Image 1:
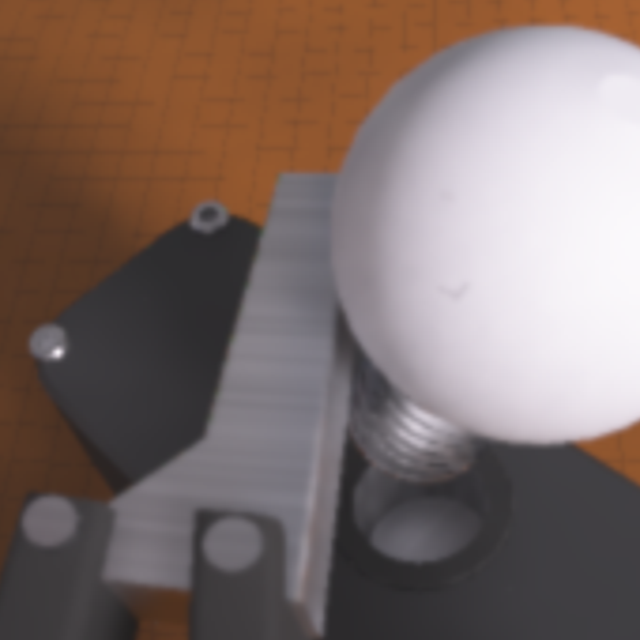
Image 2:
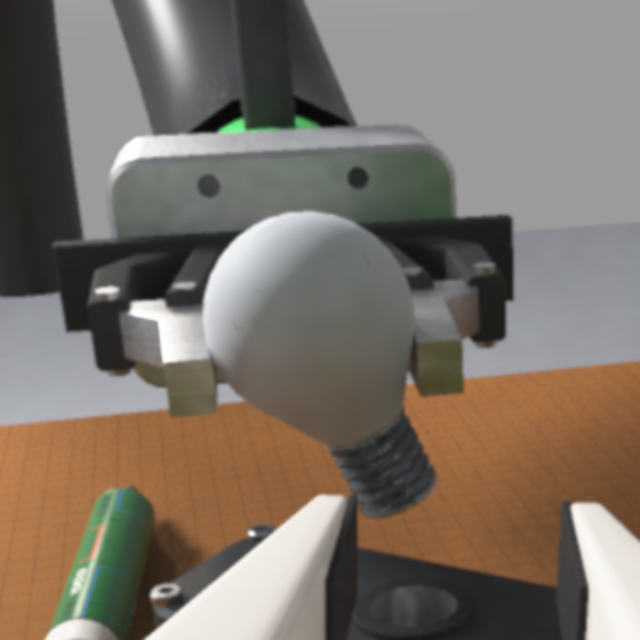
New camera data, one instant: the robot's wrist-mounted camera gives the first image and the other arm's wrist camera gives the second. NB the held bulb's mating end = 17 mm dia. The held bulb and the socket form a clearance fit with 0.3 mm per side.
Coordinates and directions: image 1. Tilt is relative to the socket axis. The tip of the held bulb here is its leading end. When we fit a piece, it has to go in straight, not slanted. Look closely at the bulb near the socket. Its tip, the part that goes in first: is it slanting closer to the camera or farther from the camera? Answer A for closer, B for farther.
B
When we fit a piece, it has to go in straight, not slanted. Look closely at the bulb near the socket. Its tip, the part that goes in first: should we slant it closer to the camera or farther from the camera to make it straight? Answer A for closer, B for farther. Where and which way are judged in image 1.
A
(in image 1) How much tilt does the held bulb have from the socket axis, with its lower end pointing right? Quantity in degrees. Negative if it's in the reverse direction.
-21
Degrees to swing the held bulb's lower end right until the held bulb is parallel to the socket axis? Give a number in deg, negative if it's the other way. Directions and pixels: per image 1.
21
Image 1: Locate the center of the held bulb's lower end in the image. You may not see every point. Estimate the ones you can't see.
(414, 421)
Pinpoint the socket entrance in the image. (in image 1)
(420, 502)
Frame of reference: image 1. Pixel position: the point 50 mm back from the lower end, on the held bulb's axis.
(591, 159)
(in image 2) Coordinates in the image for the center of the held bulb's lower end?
(400, 495)
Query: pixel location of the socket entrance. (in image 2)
(413, 605)
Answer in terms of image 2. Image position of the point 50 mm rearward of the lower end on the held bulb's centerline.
(282, 264)
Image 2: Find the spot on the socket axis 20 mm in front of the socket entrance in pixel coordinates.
(408, 515)
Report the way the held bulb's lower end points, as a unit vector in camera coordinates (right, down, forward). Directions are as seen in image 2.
[0.39, 0.81, 0.44]
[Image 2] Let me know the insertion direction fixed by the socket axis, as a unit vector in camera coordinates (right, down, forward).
[0.02, 0.91, 0.41]
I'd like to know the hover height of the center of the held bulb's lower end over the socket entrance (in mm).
24.0 mm
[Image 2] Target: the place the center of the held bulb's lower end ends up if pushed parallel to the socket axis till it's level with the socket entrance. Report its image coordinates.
(406, 605)
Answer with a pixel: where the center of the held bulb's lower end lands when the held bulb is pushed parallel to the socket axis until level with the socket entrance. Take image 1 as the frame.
(430, 505)
